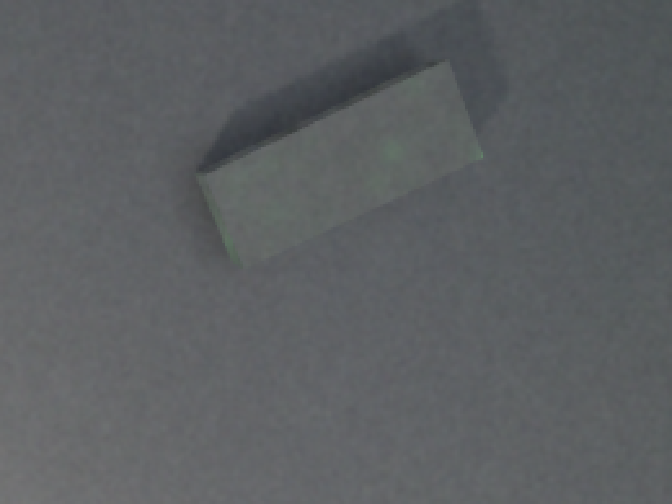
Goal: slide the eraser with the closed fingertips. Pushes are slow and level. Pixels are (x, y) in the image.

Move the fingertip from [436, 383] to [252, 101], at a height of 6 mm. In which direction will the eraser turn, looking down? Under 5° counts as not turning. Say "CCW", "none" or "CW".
CW
